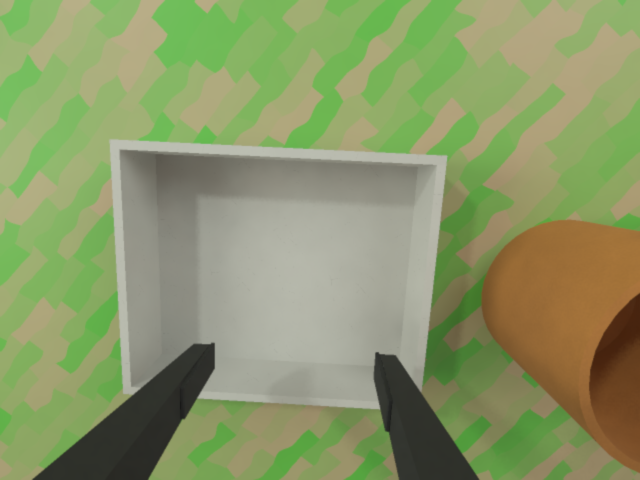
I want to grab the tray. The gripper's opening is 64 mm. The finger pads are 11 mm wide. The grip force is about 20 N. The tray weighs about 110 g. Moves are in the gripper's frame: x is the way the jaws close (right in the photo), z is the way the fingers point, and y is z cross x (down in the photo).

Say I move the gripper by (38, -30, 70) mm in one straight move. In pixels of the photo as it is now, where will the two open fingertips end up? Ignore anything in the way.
(318, 251) and (429, 257)

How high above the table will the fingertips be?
-10 mm

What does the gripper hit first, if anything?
The tray

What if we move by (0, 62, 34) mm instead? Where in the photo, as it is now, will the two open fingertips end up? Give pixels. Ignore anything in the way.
(235, 432) and (357, 439)

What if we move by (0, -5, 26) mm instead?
(232, 319) and (368, 327)
